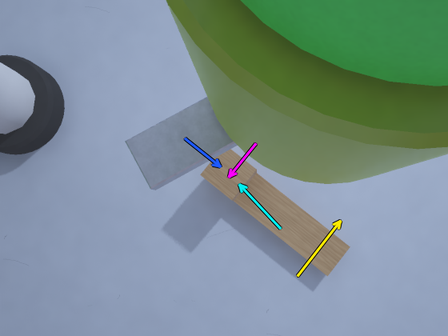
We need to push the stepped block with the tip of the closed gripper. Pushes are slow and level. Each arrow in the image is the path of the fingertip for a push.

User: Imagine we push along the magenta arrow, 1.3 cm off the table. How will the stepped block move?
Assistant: It slides, and turns counterclockwise by about 20° (seen from above).
